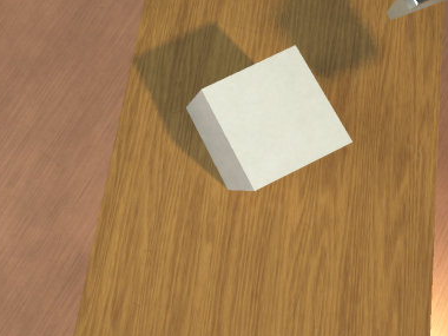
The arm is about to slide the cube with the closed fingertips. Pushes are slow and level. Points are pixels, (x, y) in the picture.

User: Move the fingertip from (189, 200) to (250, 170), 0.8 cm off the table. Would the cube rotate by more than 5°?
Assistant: Yes
